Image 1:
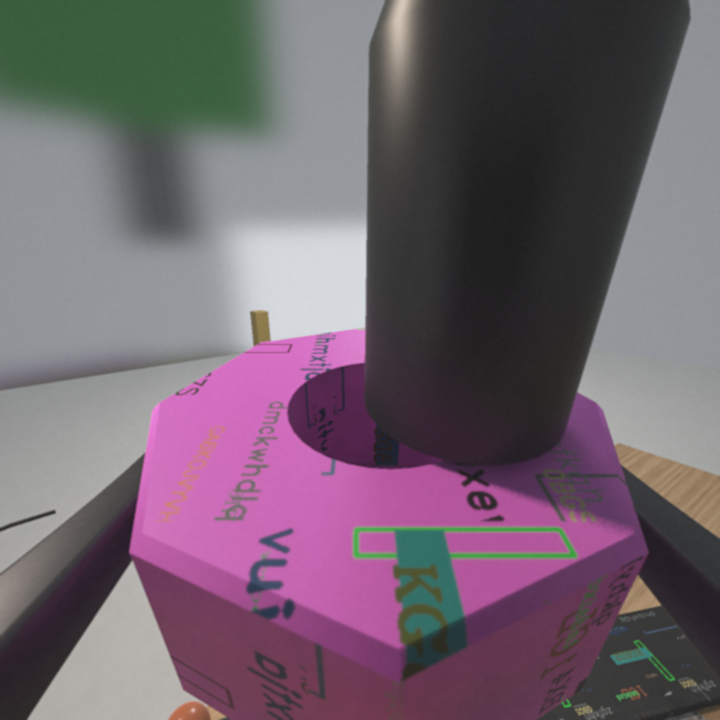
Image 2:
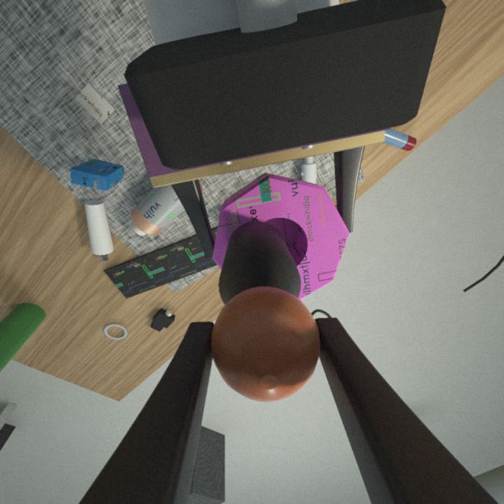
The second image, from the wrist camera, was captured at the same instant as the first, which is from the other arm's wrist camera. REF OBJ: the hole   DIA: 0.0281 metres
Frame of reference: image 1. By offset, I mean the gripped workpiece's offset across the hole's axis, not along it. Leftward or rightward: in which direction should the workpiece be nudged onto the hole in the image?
Leftward

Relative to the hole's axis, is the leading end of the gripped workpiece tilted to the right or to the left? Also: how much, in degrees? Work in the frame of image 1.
0 degrees

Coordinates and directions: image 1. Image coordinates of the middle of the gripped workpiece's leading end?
(459, 402)

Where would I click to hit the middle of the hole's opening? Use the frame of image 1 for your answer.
(383, 403)

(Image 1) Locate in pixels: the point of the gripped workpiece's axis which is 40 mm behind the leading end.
(509, 51)

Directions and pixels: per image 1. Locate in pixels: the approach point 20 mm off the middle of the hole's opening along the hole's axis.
(387, 265)

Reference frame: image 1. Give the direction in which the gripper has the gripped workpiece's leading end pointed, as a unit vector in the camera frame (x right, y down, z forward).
[-0.01, 0.90, 0.44]

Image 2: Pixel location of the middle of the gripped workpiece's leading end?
(256, 249)

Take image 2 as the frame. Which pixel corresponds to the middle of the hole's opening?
(278, 246)

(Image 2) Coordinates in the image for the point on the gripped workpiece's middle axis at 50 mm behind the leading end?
(261, 301)

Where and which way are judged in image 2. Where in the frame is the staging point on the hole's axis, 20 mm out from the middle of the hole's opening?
(284, 261)

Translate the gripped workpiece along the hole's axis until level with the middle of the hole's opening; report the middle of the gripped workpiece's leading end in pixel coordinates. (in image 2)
(256, 248)

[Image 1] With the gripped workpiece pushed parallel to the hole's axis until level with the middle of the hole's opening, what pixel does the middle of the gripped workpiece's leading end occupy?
(458, 406)

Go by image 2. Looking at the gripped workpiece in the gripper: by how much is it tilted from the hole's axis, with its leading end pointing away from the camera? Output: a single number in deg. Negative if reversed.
1

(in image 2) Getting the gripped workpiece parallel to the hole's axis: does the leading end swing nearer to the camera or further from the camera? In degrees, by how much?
Nearer, 1 degree
